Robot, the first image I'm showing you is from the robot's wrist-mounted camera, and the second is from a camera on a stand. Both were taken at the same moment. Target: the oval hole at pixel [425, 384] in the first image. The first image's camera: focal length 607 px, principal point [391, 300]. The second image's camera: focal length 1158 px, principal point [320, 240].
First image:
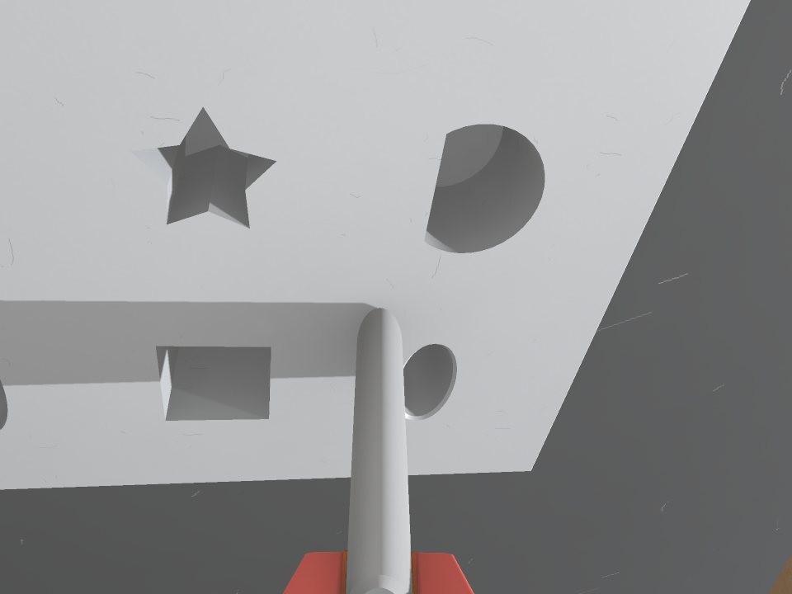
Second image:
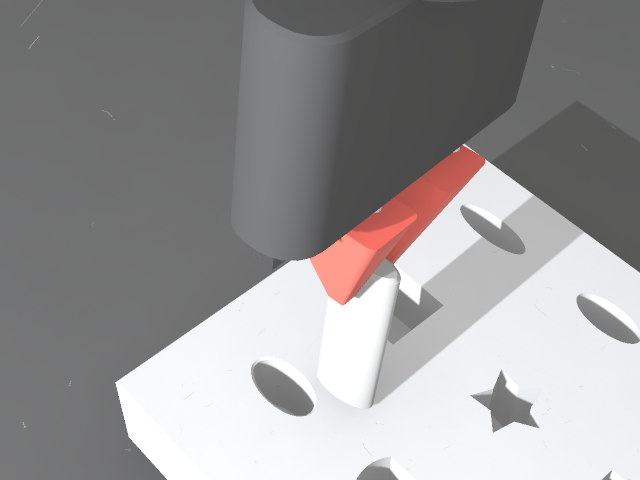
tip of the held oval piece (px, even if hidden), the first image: [379, 343]
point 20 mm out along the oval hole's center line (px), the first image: [442, 450]
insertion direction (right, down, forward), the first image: [-0.14, -0.63, 0.77]
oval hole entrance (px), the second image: [283, 386]
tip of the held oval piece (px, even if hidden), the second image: [344, 388]
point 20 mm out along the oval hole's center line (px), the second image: [282, 351]
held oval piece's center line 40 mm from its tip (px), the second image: [359, 307]
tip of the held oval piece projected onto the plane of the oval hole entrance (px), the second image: [344, 390]
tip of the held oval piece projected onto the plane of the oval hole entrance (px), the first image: [379, 341]
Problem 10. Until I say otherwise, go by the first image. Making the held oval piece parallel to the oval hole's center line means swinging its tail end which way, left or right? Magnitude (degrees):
right, 7°
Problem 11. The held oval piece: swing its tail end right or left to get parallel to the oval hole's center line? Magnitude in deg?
right, 7°
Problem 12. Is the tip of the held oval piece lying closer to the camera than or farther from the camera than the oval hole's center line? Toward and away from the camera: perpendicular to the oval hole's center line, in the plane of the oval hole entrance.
closer
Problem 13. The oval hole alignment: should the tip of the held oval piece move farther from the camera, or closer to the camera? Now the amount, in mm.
farther, 17.7 mm
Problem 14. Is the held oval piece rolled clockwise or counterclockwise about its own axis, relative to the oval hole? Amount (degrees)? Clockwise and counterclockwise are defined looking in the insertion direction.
counterclockwise, 7°
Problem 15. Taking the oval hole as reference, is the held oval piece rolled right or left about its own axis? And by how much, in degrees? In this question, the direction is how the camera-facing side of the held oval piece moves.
left, 7°
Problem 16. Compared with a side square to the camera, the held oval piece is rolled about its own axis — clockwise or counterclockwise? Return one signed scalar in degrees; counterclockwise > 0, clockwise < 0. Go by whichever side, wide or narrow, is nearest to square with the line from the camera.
0
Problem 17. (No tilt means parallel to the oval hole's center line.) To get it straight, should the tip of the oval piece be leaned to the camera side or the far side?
Lean it 2° to the camera side.
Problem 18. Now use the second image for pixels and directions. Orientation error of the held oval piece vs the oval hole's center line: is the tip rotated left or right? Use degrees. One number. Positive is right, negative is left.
-6
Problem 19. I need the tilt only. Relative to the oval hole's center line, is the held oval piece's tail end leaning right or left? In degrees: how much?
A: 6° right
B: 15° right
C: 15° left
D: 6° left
A
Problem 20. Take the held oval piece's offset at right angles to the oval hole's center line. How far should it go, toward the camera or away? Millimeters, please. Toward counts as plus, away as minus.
-1.6 mm
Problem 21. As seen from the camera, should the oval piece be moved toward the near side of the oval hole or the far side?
far
